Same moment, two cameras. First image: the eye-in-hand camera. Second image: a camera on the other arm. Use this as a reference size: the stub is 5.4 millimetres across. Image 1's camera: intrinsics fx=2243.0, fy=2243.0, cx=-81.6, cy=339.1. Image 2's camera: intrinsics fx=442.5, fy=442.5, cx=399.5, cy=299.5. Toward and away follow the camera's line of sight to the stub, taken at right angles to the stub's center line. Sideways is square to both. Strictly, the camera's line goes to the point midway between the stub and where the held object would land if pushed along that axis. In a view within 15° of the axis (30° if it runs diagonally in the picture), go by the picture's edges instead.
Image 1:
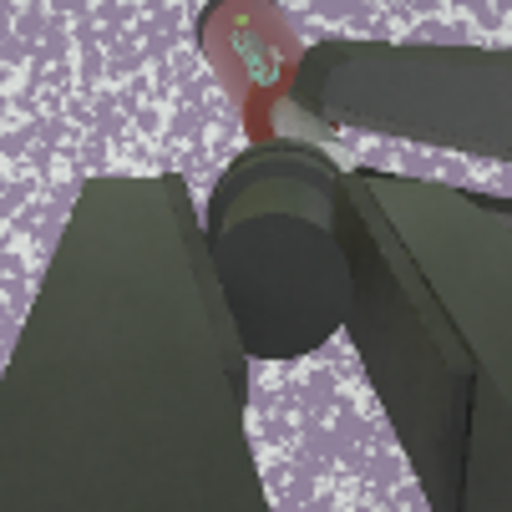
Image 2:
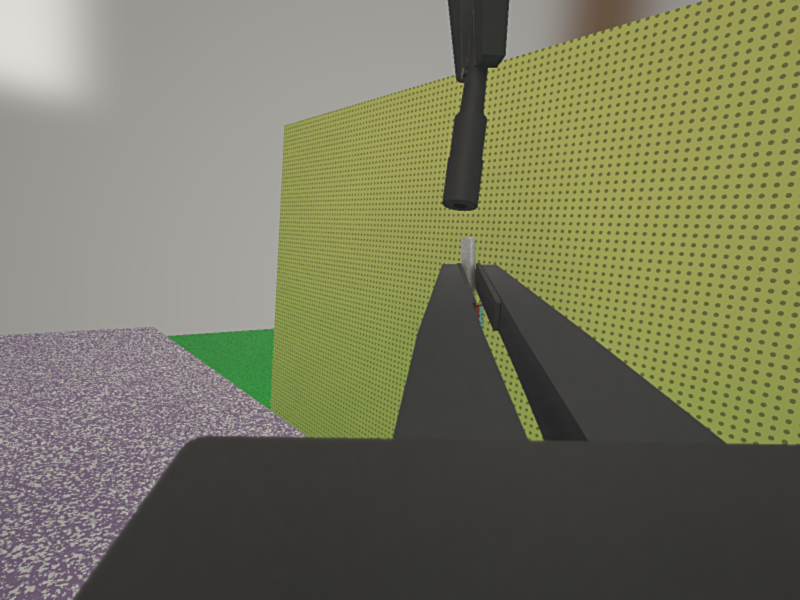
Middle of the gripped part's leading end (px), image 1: (282, 207)
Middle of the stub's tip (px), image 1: (327, 169)
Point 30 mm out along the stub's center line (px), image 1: (380, 253)
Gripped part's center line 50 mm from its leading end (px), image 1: (278, 252)
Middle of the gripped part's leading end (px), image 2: (459, 206)
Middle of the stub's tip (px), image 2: (468, 237)
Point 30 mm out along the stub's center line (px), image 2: (467, 152)
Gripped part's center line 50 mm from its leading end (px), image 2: (475, 79)
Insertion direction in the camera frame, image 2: [0.02, 0.99, 0.12]
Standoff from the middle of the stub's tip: 11.9 mm
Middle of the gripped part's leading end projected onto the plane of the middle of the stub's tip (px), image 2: (459, 237)
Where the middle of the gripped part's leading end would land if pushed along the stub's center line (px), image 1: (266, 175)

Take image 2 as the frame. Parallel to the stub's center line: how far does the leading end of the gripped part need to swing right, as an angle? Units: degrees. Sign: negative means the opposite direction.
+7

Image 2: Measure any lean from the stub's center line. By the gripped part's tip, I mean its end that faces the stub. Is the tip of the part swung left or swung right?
It's swung left.

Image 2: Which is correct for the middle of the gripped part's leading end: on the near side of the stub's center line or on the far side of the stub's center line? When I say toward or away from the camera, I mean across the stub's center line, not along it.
Far side

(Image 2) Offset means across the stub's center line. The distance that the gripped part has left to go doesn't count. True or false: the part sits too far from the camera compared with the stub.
True

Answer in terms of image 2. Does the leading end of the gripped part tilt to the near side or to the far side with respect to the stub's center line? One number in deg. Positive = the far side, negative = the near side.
-12

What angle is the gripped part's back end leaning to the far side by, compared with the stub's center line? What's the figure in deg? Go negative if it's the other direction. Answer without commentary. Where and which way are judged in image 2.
+12

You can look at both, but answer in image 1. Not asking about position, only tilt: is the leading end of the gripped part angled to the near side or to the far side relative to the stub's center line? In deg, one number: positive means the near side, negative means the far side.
-14
